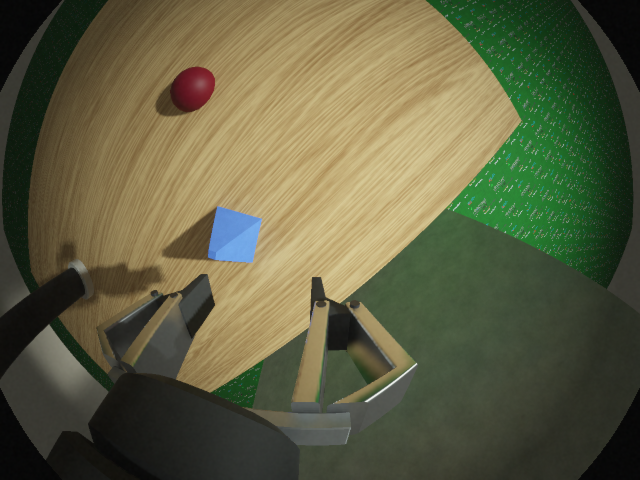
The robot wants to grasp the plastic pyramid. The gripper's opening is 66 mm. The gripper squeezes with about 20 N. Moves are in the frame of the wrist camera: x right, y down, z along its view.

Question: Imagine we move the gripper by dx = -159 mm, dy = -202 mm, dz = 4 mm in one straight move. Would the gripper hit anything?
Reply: No
